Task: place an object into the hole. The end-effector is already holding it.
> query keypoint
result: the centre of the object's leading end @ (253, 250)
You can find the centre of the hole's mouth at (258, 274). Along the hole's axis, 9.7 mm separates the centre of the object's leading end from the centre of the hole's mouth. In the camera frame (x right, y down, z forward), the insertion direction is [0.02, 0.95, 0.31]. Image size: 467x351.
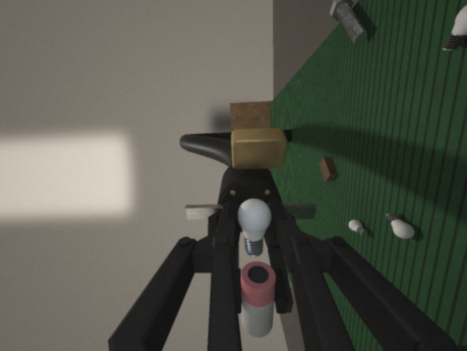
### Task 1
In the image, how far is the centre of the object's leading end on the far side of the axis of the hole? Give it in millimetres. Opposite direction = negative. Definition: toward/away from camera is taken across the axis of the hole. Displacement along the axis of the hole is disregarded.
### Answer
8.4

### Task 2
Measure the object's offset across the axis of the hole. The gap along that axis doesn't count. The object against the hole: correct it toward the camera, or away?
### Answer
toward the camera
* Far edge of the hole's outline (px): (258, 265)
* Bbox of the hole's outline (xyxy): [247, 265, 268, 283]
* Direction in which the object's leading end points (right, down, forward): [0.02, 0.95, 0.31]
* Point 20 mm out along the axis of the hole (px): (259, 246)
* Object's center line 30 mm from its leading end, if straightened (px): (254, 207)
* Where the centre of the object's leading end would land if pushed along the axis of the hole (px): (253, 262)
